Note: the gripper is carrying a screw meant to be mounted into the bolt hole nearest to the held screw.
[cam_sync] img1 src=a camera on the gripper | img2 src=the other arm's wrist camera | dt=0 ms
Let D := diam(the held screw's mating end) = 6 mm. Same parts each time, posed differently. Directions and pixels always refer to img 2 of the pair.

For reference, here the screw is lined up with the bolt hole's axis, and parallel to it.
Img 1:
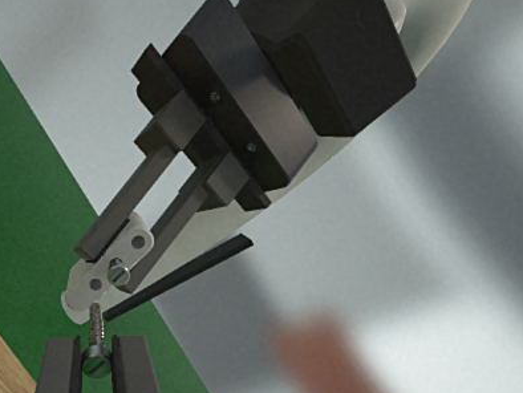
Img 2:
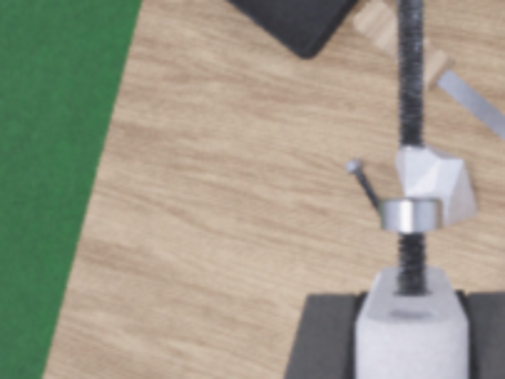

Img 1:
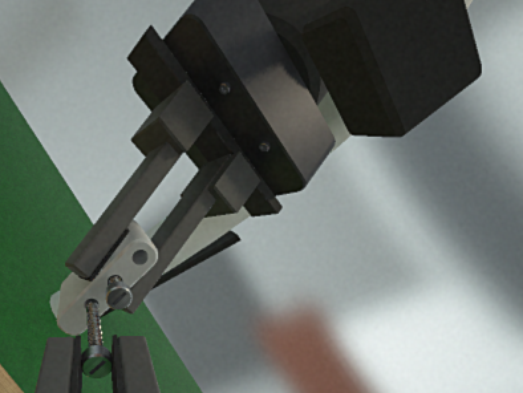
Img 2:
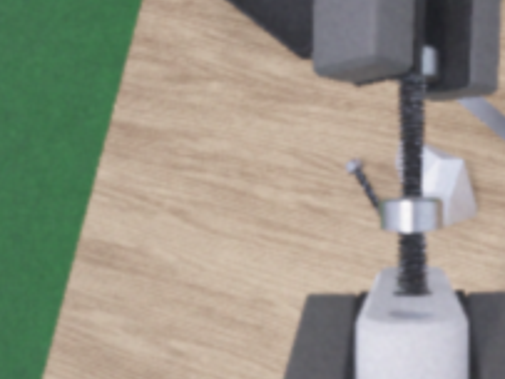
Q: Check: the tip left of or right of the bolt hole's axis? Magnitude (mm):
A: right, 0.1 mm
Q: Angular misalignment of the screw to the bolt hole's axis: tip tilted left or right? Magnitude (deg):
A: 0 degrees
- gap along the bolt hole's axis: 2.8 mm
